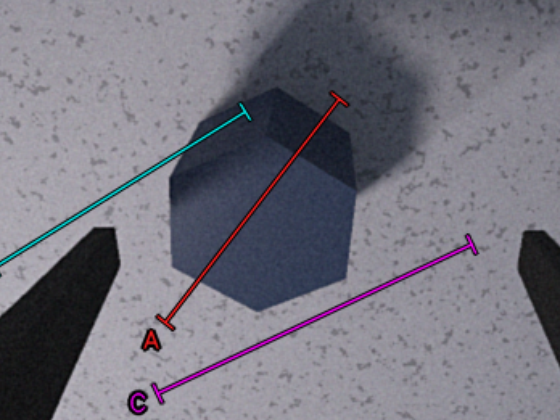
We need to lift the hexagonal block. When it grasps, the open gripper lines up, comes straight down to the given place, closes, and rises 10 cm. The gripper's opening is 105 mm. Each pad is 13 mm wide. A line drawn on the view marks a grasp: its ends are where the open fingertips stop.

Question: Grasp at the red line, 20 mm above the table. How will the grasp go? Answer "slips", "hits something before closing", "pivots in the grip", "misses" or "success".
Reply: success
